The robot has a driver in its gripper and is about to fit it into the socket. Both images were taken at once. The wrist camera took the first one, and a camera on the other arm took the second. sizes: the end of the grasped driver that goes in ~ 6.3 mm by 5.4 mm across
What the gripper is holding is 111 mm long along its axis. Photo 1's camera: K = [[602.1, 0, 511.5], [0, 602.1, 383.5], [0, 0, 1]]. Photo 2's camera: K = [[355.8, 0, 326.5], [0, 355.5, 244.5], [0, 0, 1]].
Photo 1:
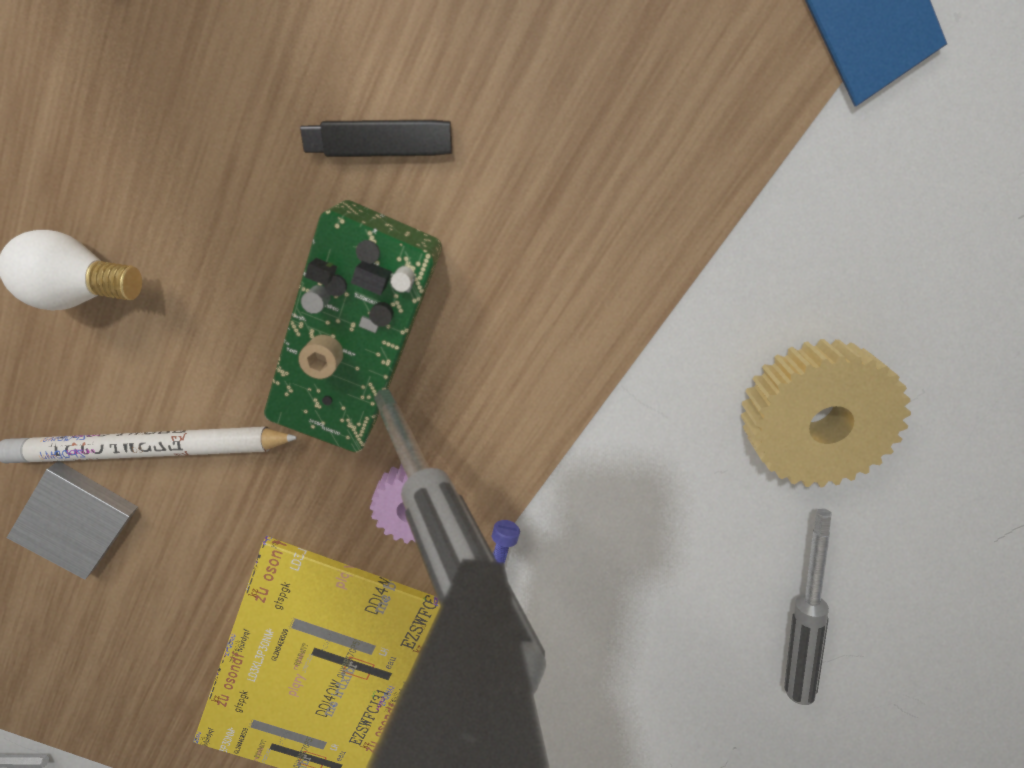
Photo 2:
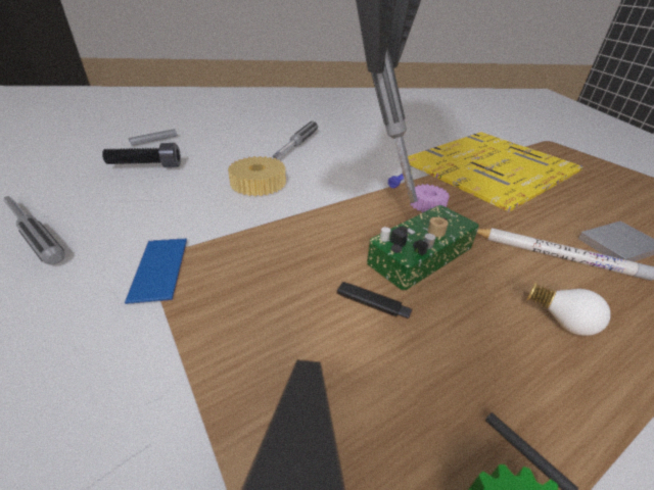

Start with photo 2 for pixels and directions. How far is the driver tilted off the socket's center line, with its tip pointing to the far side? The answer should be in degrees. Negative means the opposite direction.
-7
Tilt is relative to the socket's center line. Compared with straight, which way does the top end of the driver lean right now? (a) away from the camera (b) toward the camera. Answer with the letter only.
a
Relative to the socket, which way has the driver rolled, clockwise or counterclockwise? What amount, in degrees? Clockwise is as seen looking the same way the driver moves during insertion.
Counterclockwise, 18°
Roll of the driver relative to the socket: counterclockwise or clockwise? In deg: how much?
Counterclockwise, 18°
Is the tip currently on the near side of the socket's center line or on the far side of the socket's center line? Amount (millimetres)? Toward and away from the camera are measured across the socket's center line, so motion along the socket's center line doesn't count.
Far side, 13 mm
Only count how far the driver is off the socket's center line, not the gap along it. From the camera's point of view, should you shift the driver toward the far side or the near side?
The near side
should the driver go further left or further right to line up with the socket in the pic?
further right
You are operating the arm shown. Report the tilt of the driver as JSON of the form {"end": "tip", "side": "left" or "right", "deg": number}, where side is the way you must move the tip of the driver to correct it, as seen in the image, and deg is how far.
{"end": "tip", "side": "left", "deg": 24}
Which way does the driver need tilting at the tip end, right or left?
Left
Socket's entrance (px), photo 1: [317, 361]
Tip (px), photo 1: [383, 396]
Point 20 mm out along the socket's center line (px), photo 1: [295, 388]
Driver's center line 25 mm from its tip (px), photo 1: [402, 436]
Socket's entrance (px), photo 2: [439, 221]
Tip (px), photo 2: [413, 201]
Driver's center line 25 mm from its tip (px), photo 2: [406, 168]
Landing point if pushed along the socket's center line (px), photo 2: [412, 207]
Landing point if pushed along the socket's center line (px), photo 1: [386, 390]
